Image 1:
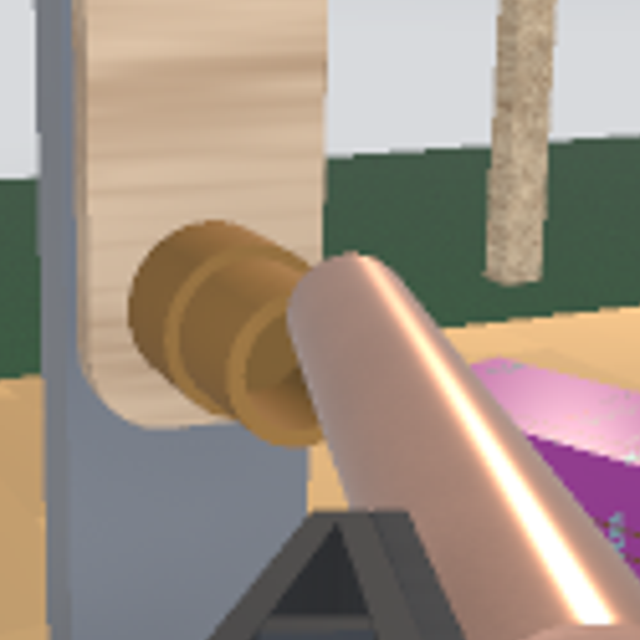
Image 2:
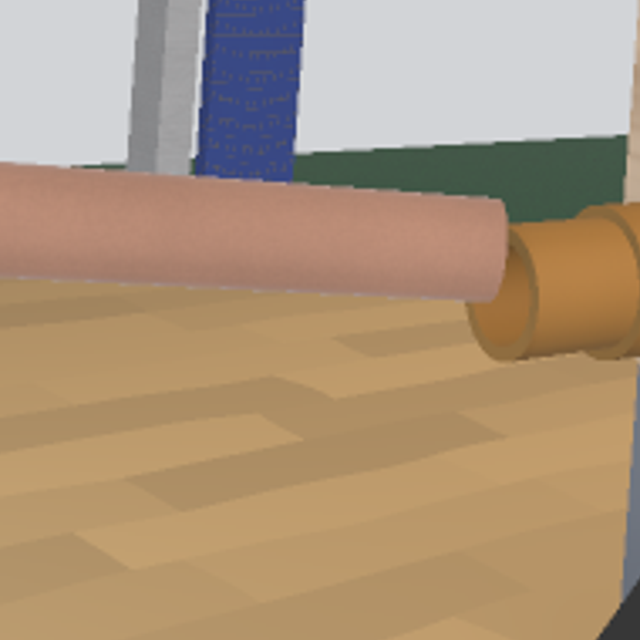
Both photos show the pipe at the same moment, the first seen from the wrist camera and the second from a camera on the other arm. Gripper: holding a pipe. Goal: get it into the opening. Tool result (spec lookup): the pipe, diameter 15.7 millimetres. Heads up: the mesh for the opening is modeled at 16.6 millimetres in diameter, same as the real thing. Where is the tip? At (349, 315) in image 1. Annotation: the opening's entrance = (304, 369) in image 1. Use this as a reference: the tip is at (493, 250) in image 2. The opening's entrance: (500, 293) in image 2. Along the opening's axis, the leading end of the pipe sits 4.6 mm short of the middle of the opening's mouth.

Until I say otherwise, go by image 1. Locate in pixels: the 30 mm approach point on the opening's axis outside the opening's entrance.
(405, 438)

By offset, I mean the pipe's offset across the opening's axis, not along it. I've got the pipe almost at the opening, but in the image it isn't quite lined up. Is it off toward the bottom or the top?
top

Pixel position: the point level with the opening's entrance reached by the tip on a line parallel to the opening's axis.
(334, 307)

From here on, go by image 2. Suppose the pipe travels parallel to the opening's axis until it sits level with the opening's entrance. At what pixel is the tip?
(518, 247)

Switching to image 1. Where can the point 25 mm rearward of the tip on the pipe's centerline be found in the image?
(371, 355)

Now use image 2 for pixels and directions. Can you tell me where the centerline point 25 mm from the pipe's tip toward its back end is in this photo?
(328, 239)

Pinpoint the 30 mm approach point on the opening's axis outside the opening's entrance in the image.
(325, 312)

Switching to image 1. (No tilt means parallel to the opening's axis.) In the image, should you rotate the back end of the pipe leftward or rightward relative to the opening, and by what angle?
Rightward, 19°

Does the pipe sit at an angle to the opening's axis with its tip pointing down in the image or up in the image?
Down

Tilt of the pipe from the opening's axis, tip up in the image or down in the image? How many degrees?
4 degrees down

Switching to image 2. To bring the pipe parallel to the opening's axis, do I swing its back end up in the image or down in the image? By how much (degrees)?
9 degrees down

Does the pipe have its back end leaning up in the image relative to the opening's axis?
Yes
